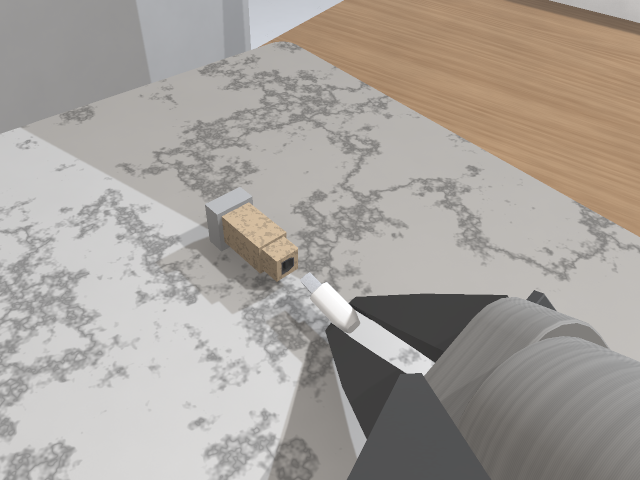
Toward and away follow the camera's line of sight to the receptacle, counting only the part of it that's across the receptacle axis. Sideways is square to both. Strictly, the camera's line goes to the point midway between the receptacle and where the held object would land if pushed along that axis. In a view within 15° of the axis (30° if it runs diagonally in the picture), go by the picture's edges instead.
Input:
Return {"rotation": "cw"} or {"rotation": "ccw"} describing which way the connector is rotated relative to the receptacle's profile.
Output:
{"rotation": "ccw"}
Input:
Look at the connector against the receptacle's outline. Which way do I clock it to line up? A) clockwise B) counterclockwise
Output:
A
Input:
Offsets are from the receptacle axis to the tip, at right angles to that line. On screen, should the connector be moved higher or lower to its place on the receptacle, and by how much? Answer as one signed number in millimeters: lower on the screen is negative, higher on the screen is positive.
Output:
-1.1 mm
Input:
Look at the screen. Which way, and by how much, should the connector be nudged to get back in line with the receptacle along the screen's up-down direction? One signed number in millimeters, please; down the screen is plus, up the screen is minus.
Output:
+1.1 mm
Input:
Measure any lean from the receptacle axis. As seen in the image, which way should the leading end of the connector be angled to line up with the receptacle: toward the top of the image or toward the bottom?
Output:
bottom
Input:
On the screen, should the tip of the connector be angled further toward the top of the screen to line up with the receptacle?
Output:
No
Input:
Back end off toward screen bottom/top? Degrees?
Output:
Toward screen bottom, 5°
